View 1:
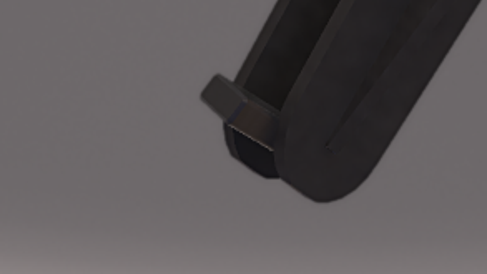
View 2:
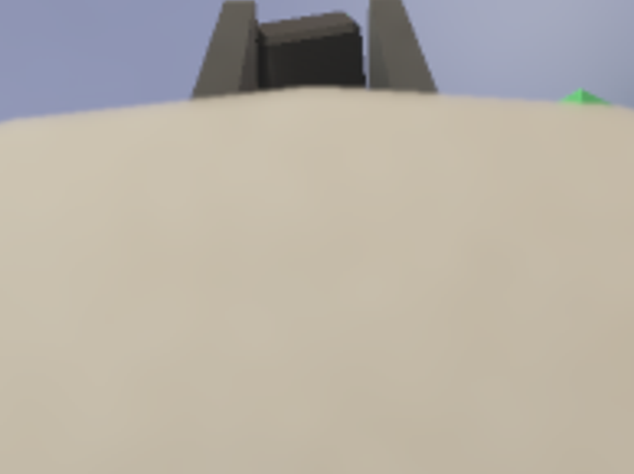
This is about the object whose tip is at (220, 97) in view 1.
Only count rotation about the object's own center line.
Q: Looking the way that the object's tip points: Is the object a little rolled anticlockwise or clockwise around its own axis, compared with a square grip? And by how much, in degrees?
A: Anticlockwise, 13°

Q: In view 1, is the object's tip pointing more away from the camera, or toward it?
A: Toward

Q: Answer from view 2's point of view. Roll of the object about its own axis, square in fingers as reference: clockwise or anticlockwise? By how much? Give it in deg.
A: Anticlockwise, 13°

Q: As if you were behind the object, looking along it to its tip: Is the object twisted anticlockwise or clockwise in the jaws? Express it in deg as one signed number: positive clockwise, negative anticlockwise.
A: -13
